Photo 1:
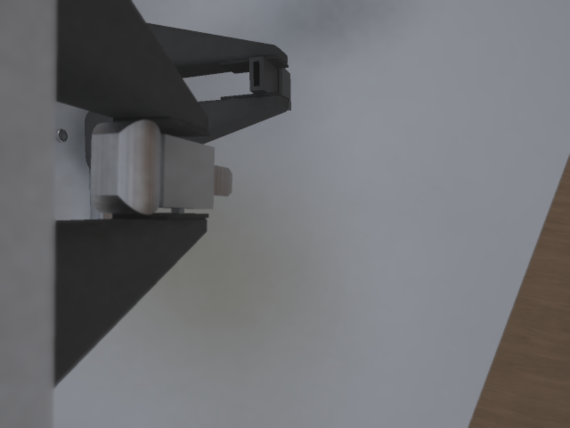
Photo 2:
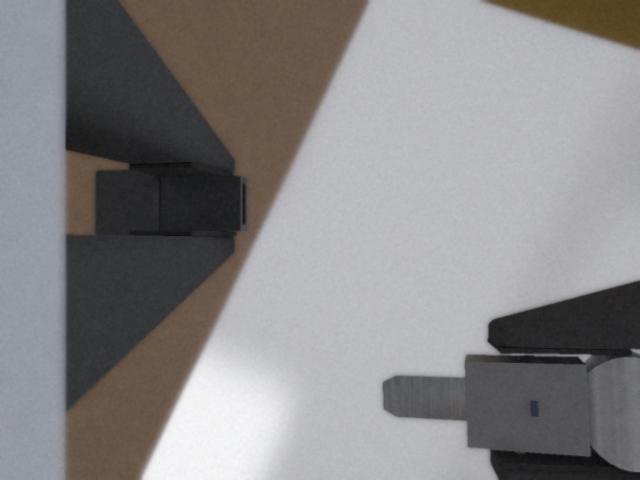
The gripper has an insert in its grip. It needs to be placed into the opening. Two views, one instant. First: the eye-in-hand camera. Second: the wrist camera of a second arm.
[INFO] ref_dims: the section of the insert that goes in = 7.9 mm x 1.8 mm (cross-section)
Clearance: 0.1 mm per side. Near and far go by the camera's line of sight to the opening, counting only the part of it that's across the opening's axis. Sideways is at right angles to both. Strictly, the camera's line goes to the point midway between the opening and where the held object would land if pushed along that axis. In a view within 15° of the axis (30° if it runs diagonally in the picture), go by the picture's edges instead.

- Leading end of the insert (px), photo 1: [230, 183]
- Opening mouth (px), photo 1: [256, 73]
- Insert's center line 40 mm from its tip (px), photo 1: [133, 168]
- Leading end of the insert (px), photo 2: [382, 395]
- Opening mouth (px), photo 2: [244, 204]
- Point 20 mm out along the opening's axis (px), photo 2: [343, 203]
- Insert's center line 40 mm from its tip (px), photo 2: [613, 405]
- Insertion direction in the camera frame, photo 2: [-0.99, 0.00, 0.17]
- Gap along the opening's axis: 27.6 mm
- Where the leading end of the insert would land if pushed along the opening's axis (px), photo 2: [245, 388]
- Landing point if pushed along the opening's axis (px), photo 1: [261, 186]

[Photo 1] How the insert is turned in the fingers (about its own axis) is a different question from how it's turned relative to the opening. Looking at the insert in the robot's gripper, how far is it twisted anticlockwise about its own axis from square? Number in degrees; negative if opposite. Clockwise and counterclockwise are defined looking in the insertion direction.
0

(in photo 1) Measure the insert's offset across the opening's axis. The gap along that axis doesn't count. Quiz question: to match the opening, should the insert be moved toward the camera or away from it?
Away from it

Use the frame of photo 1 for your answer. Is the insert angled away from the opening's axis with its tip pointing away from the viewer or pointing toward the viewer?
Toward
